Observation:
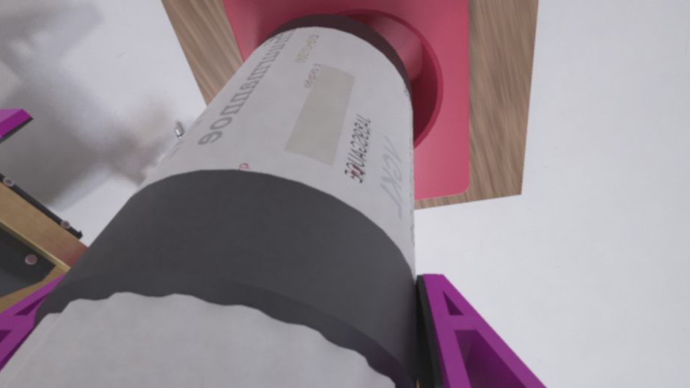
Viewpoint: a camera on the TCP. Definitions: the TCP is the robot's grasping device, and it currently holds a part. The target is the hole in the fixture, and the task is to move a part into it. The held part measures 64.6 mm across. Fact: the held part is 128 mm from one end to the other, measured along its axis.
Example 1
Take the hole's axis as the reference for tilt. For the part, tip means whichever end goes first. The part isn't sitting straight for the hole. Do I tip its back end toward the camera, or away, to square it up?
Toward
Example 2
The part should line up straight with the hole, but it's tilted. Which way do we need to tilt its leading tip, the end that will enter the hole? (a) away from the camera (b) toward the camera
a
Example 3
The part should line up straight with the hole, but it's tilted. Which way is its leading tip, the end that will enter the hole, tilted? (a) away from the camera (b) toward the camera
b
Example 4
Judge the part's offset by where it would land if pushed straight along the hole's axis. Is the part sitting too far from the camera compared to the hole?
No
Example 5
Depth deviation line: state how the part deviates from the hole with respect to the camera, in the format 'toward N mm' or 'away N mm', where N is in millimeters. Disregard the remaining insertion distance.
toward 3.5 mm
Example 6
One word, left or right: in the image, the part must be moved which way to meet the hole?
right
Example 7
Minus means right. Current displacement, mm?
12.8 mm
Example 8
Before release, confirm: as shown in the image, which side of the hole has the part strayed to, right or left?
Left
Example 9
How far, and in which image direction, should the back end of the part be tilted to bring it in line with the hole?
6° to the right
